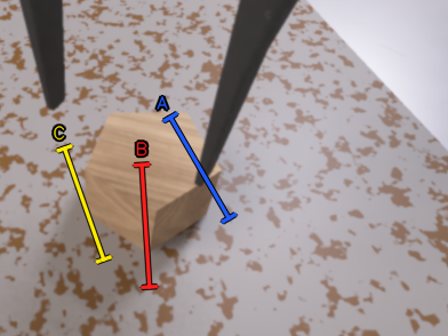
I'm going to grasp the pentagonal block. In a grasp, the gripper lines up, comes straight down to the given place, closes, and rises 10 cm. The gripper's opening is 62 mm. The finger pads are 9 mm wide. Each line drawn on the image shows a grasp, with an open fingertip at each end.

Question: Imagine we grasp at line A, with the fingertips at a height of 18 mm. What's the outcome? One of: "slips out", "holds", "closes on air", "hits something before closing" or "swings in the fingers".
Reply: holds
